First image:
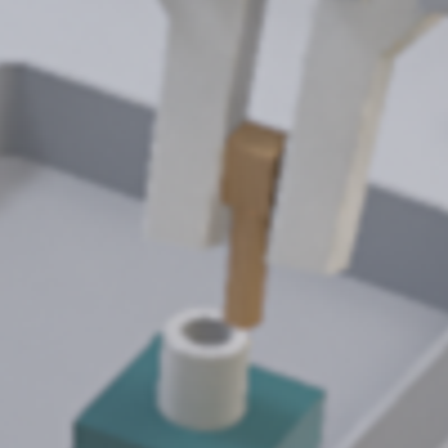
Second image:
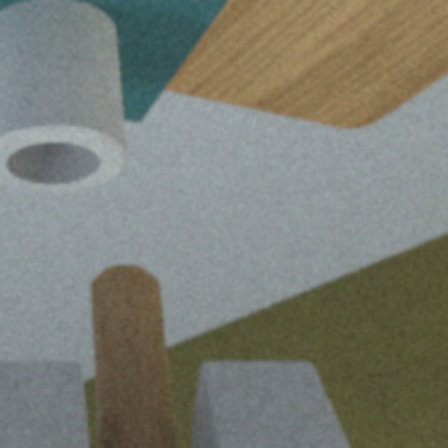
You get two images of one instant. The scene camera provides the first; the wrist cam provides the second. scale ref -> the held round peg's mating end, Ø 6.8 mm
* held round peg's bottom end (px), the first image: (242, 323)
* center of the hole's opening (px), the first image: (207, 331)
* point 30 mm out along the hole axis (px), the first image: (220, 177)
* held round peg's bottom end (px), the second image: (123, 272)
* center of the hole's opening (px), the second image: (53, 164)
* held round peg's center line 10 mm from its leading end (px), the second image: (132, 380)
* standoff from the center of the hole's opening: 8.0 mm
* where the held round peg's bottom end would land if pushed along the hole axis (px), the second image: (117, 196)
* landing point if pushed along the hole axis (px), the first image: (238, 364)
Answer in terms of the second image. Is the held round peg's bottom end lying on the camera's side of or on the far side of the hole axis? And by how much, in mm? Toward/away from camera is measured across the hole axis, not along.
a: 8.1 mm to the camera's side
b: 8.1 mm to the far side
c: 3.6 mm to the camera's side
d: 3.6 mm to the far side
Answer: b
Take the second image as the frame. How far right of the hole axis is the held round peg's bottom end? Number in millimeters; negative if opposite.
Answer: 6.3
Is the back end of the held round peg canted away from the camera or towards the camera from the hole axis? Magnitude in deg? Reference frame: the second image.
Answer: 0 deg
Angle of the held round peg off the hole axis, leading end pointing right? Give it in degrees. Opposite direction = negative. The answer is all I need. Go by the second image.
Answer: 0
